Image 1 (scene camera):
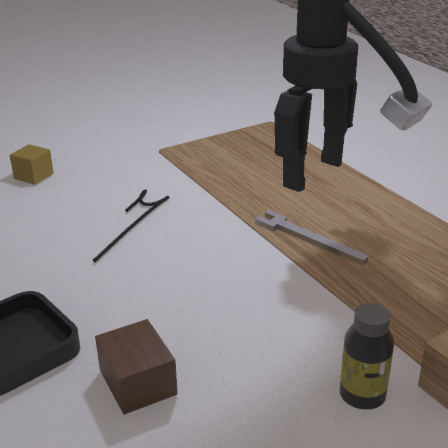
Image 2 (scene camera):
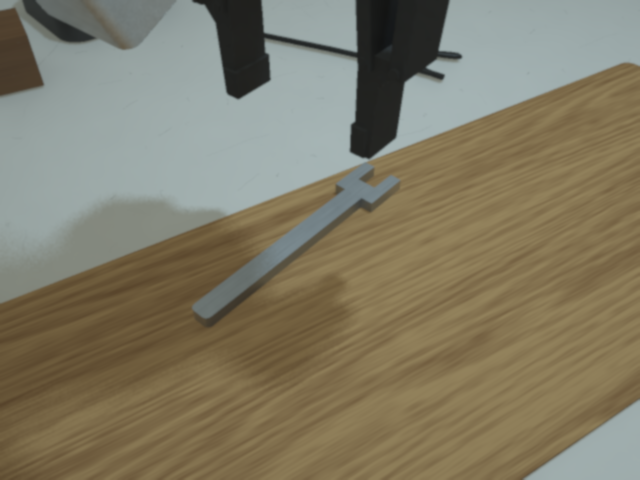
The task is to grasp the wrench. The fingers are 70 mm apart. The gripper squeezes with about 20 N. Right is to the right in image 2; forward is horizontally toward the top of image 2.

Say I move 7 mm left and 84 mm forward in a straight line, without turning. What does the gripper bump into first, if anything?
Nothing
